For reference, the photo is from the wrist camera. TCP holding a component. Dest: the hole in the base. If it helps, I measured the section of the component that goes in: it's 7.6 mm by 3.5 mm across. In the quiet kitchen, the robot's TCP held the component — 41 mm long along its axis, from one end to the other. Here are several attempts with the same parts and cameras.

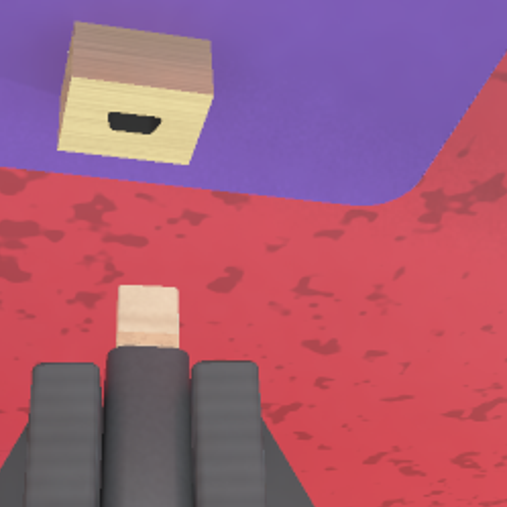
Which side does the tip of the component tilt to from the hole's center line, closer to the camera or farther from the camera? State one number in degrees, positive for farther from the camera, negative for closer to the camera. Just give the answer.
4

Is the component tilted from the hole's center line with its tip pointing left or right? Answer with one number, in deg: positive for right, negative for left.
1

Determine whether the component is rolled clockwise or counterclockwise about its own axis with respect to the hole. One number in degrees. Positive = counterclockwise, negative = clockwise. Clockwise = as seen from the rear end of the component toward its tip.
6

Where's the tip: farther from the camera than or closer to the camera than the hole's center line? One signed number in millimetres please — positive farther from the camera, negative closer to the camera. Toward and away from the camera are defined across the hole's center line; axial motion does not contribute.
-8.9

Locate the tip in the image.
(147, 293)

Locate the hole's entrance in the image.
(133, 123)

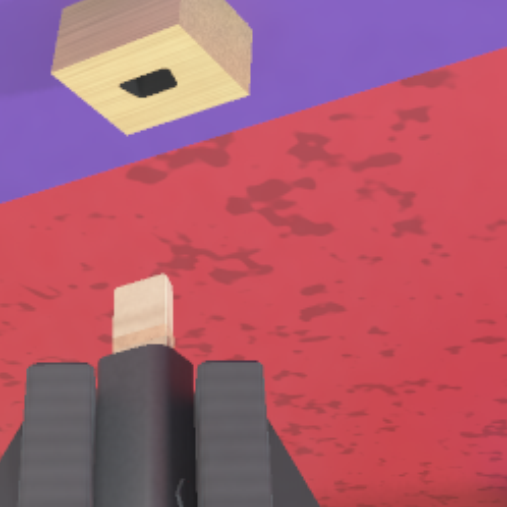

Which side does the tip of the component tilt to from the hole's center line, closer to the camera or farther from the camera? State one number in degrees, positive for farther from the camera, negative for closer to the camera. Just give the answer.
5

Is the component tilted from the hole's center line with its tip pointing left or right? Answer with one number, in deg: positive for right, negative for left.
-5

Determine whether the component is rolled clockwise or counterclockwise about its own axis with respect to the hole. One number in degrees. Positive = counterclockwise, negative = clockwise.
-5

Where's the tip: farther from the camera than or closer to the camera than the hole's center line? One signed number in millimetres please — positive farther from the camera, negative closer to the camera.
2.4

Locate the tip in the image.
(145, 286)

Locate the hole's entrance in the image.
(150, 84)

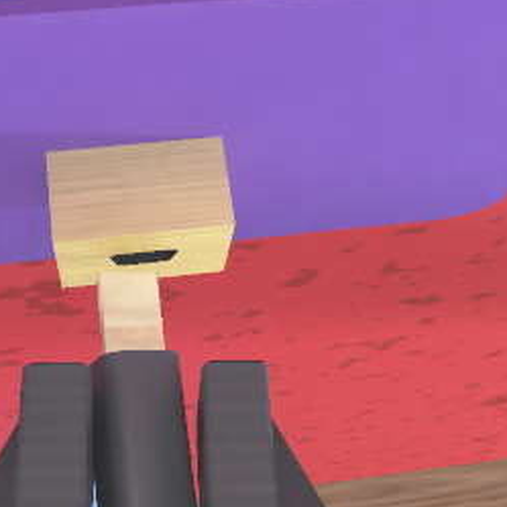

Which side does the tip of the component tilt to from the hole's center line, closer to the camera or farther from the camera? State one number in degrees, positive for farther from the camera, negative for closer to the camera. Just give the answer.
2

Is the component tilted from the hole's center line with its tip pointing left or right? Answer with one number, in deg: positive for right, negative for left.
0

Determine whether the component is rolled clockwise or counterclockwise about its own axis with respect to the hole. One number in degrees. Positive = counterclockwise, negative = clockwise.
-21

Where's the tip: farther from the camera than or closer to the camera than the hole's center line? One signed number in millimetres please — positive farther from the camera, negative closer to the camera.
-1.0

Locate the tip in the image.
(123, 277)

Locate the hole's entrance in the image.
(144, 257)

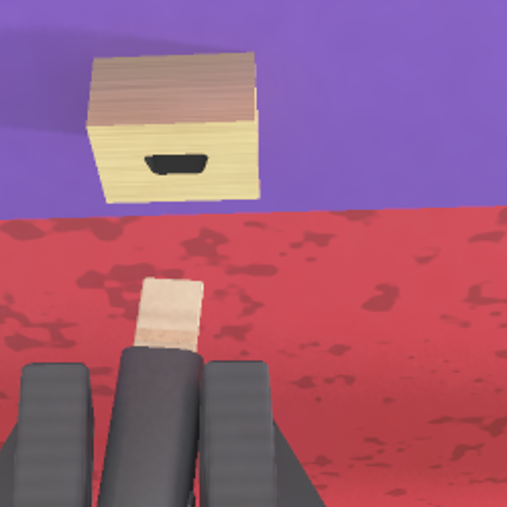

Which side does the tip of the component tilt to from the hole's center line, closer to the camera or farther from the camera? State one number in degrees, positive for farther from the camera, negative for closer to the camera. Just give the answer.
-1

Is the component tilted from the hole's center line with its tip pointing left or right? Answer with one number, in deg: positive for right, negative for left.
5

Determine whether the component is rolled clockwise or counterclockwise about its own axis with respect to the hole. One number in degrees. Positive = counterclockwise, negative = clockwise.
0

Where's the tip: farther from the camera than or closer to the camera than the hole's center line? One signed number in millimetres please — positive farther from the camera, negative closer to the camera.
2.6

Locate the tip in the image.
(174, 286)

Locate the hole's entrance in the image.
(177, 164)

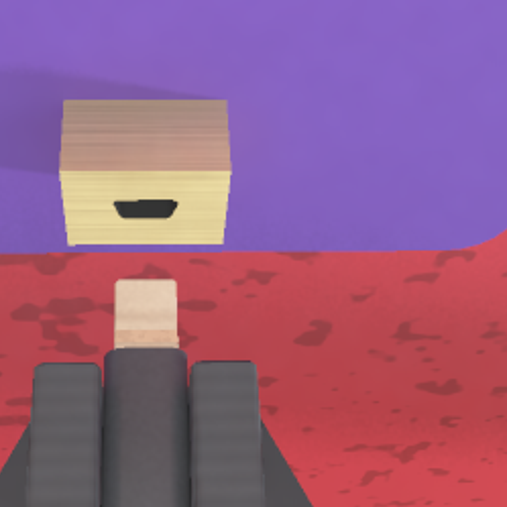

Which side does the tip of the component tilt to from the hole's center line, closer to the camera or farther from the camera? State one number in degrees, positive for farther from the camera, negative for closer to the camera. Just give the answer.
0

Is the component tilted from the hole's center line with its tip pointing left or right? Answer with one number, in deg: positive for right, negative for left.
0

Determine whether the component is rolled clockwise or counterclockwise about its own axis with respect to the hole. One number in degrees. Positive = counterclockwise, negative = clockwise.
0

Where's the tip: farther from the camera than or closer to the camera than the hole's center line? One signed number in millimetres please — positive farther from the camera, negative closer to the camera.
0.0

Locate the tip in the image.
(145, 286)

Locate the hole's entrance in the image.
(145, 209)

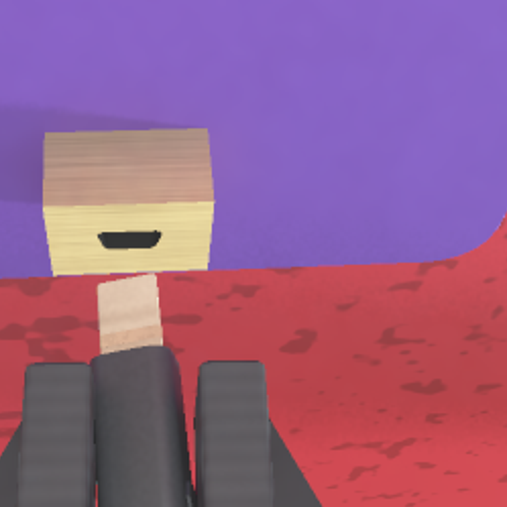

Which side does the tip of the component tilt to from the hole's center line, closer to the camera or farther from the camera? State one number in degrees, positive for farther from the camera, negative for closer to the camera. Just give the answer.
-1

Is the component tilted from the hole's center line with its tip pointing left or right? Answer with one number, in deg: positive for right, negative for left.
-3

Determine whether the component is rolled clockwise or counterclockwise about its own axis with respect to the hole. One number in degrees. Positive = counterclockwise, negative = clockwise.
14

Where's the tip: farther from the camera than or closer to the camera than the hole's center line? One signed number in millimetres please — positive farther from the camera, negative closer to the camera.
-3.4

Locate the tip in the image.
(128, 284)

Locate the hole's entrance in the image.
(129, 240)

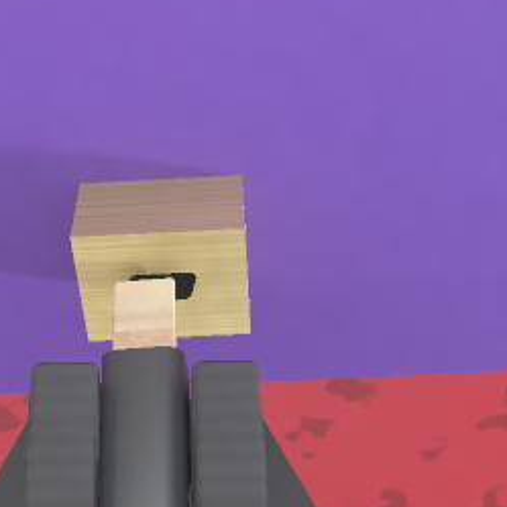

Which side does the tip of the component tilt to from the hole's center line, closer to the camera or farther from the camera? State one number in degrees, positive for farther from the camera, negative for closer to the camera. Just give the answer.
-20

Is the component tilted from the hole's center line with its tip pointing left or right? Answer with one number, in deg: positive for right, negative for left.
-4

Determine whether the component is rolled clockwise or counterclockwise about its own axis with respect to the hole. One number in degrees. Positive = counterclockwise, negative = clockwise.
2

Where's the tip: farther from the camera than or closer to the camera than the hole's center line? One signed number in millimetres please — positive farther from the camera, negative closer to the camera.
-1.2

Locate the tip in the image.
(145, 286)

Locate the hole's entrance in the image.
(163, 287)

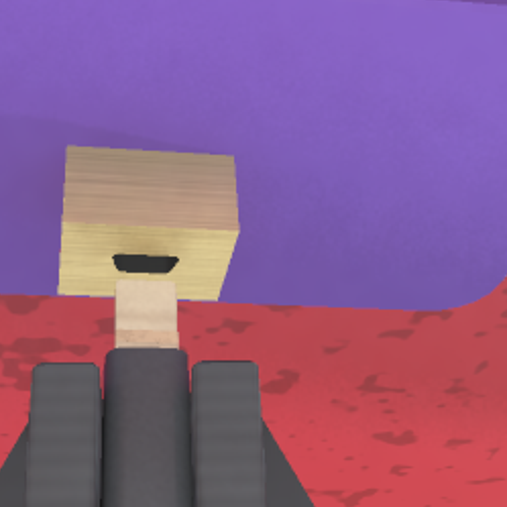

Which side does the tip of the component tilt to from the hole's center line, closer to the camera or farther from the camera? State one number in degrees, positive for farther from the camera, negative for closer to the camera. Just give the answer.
0

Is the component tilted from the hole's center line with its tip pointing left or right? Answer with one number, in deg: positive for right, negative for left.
0

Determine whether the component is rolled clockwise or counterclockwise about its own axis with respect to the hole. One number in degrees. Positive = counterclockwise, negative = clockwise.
0

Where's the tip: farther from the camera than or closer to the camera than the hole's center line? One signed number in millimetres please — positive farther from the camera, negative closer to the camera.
-0.3

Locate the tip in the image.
(145, 287)

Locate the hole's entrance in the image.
(144, 264)
